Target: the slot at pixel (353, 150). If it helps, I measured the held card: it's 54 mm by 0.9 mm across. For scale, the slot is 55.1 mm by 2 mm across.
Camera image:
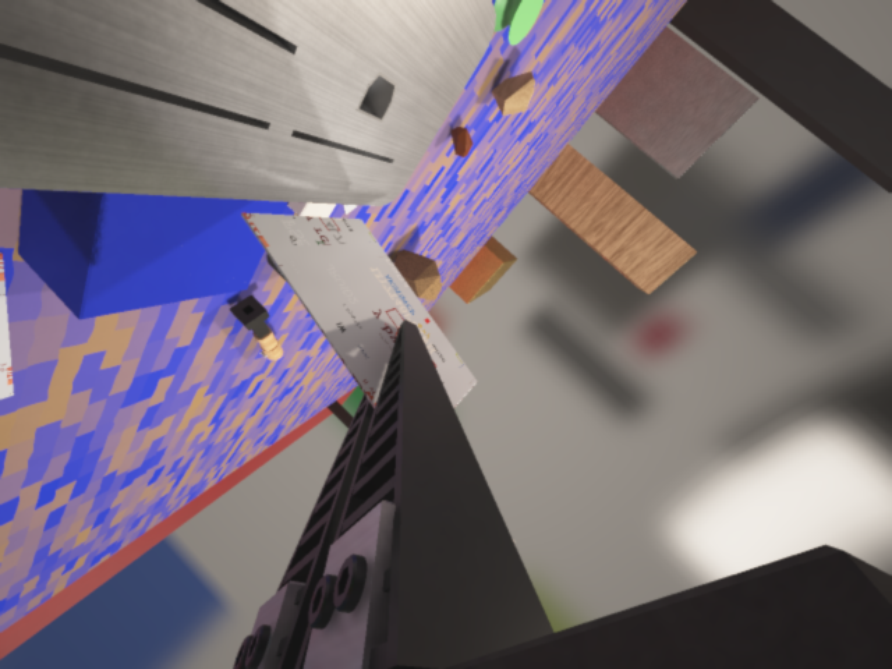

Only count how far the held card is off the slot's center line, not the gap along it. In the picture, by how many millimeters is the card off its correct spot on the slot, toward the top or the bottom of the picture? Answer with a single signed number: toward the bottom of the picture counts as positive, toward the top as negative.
+27.4 mm
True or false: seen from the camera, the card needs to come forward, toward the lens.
True
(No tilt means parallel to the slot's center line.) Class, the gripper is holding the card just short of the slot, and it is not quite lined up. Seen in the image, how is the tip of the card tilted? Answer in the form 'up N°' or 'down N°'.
up 11.2°
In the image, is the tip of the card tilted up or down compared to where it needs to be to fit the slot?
up
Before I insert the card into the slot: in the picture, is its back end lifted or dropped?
Dropped
